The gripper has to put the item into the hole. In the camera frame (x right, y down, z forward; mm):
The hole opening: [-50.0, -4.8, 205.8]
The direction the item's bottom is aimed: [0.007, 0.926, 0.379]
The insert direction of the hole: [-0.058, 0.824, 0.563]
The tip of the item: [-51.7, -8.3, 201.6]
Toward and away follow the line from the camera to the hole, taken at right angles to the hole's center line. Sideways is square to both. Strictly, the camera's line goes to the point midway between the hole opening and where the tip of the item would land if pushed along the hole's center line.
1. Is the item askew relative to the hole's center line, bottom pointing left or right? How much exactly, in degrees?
Right, 1°
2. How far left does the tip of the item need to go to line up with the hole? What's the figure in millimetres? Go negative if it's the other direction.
-2.3
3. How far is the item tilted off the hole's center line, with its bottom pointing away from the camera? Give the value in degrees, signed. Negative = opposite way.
-13
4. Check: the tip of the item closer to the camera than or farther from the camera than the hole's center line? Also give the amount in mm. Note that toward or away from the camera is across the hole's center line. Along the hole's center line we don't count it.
Closer, 1.0 mm
